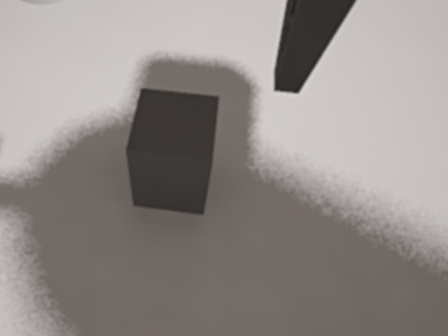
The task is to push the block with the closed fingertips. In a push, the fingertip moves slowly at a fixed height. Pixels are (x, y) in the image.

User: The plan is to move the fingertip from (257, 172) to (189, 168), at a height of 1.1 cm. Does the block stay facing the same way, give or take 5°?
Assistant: Yes
